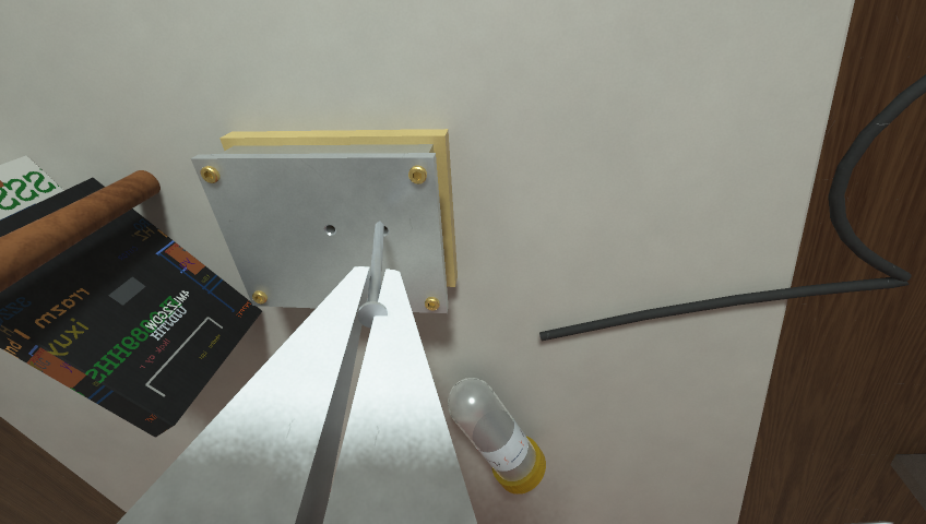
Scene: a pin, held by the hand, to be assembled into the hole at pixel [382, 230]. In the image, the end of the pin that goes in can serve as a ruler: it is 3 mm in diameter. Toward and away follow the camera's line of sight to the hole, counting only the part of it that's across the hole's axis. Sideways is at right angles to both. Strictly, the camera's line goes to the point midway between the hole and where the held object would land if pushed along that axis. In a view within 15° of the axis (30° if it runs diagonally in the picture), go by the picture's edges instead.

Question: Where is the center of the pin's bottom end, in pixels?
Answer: x=379, y=221
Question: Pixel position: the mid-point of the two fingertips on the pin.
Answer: x=378, y=272
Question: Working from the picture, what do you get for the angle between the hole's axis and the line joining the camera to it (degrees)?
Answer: 34.5°
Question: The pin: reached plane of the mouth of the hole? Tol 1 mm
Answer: no
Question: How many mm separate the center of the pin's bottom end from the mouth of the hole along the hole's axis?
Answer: 5.4 mm
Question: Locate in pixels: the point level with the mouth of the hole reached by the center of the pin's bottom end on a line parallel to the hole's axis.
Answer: x=384, y=213
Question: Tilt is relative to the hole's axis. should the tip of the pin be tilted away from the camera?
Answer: no
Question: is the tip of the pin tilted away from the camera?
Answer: yes
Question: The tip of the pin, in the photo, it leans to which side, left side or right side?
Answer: left
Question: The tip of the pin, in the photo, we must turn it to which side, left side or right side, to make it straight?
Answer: right
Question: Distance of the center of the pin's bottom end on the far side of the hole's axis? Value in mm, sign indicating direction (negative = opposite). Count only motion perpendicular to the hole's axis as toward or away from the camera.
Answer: -6.6
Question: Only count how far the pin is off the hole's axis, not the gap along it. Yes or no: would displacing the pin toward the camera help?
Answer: No
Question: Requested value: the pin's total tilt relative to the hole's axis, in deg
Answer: 15.8°
